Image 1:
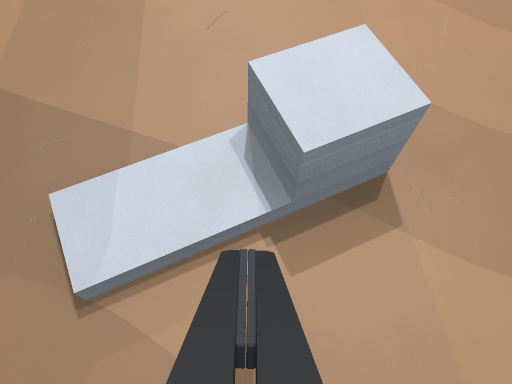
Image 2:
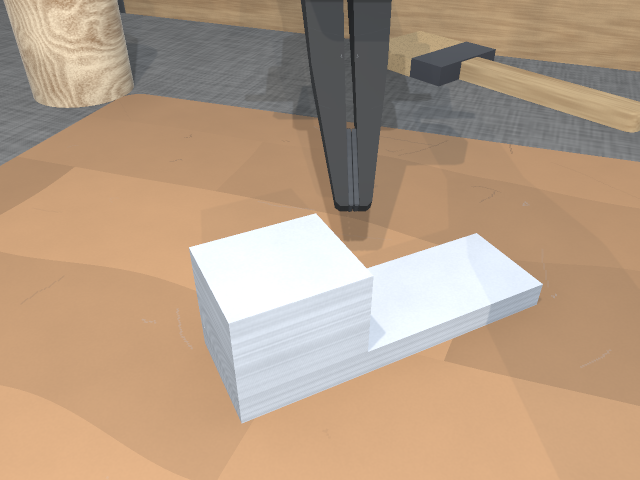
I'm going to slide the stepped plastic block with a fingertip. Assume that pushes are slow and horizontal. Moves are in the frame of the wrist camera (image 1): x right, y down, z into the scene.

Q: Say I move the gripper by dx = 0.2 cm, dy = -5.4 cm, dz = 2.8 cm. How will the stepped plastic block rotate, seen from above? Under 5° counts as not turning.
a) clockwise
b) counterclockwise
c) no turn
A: a

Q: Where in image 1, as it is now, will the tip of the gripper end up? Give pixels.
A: (256, 79)

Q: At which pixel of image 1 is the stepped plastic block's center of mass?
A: (279, 147)

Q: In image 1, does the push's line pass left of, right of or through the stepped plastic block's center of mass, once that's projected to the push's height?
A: Left of it

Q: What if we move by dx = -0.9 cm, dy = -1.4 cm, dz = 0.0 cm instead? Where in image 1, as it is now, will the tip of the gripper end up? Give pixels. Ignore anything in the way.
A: (211, 205)

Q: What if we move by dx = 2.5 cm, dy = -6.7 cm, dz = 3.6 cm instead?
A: (322, 49)
